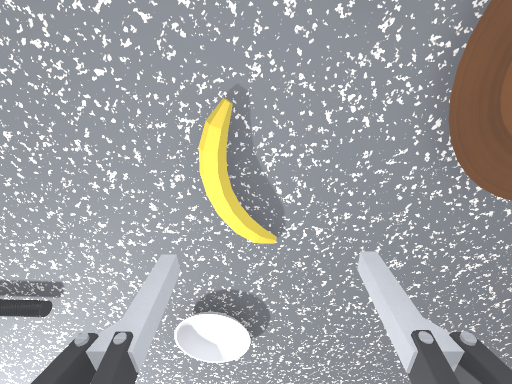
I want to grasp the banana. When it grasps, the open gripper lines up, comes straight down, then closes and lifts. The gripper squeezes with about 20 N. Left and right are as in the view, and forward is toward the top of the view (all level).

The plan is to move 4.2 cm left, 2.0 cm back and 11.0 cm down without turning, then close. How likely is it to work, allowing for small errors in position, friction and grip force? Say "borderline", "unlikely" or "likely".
likely

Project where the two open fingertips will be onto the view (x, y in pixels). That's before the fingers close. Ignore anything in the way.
(172, 202) and (274, 200)

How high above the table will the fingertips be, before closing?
0.9 cm

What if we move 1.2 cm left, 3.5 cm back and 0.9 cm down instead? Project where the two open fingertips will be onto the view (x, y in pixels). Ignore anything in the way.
(171, 293) and (325, 291)

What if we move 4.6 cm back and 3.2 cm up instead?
(172, 369) and (363, 370)

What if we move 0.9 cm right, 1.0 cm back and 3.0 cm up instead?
(181, 322) and (396, 321)
